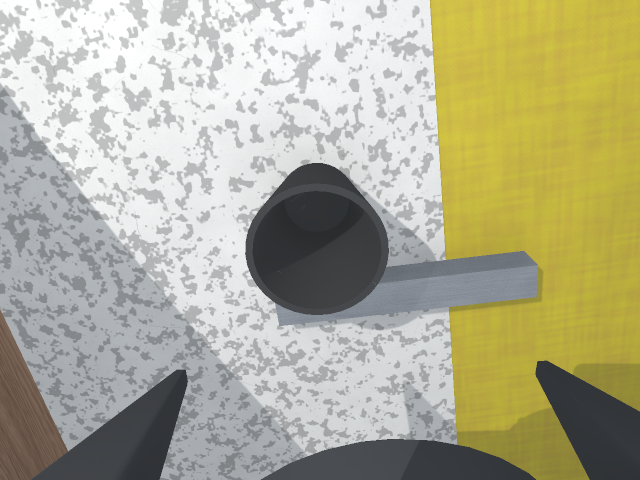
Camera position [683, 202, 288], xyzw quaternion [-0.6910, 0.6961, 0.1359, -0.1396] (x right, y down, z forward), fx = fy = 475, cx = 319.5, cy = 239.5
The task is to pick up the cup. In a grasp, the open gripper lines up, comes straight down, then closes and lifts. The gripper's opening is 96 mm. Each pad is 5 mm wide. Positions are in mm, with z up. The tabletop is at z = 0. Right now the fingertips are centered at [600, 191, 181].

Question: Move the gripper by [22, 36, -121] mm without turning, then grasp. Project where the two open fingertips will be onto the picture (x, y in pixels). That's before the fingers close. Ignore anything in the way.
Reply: [170, 181] and [365, 176]

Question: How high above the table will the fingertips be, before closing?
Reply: 60 mm

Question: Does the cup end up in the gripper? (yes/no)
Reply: no
